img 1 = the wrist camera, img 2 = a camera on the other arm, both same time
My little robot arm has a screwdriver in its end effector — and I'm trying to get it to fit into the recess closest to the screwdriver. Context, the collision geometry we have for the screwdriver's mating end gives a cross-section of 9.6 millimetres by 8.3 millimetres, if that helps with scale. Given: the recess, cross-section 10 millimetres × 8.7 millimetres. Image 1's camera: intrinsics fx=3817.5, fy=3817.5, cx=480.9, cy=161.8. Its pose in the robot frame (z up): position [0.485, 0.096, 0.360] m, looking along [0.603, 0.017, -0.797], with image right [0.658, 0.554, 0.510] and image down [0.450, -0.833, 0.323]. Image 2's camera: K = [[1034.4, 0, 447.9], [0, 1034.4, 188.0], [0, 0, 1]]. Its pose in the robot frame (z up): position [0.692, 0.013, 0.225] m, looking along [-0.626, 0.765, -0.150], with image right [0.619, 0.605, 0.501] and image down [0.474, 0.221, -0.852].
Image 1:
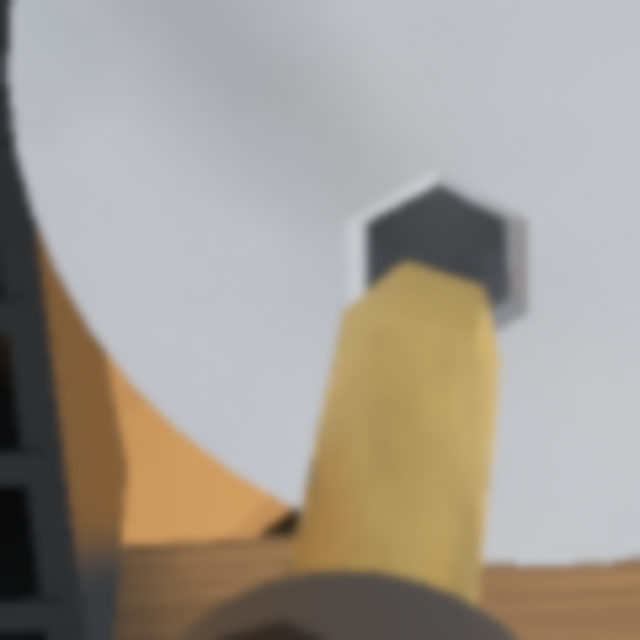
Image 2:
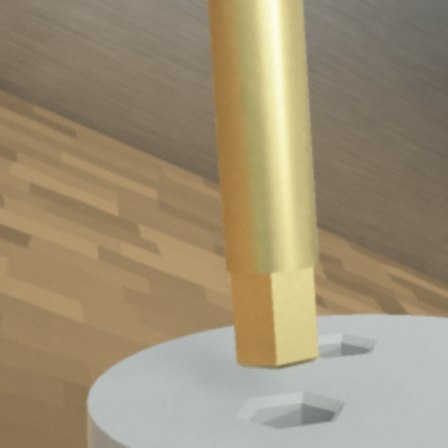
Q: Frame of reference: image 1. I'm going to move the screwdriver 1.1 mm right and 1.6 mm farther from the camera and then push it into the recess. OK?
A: Not yet. That move goes the wrong way. Tilt the screwdriver's rear end 4 deg right, pivoting on its leading end. Turn it 12 deg clockwise, as seen from its rear end. Shift the screwdriver 1.1 mm right and 1.6 mm closer to the camera. Then guide it straight in.
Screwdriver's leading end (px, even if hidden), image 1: (422,333)
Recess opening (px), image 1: (438,267)
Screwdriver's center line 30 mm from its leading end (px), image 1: (387,554)
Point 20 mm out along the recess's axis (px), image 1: (443,407)
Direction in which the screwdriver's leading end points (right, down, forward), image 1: [0.04, -0.33, 0.94]
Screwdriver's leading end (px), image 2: (278,359)
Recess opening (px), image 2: (291,409)
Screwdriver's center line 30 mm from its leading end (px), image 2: (259,73)
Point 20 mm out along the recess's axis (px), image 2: (291,225)
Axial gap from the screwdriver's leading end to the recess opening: 5.9 mm
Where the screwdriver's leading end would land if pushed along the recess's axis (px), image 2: (279,413)
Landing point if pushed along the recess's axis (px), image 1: (421,293)

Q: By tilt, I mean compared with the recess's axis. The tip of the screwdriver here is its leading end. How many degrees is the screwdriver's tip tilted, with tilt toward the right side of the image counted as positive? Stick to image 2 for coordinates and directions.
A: 4°
